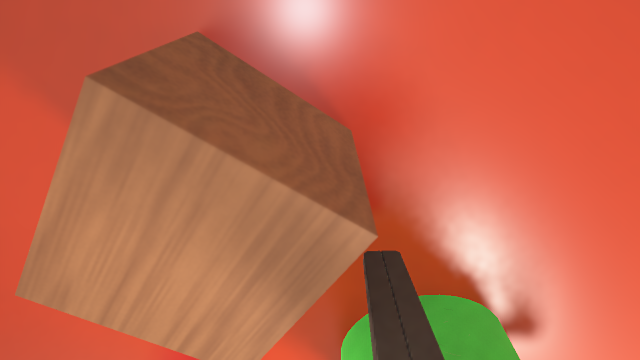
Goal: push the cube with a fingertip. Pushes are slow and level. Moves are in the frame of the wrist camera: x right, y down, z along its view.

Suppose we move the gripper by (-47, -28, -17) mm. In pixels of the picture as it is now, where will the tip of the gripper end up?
(246, 179)

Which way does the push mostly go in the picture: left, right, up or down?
left

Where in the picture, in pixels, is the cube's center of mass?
(220, 194)

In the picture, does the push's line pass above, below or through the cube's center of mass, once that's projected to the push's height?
Through it

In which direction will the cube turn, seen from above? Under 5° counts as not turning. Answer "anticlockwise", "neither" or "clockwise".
neither

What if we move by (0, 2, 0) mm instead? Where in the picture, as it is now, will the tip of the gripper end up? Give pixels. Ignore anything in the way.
(380, 259)

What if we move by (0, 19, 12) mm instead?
(375, 295)

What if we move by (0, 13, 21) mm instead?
(371, 273)

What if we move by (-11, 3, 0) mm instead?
(351, 263)

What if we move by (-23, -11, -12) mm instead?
(318, 230)
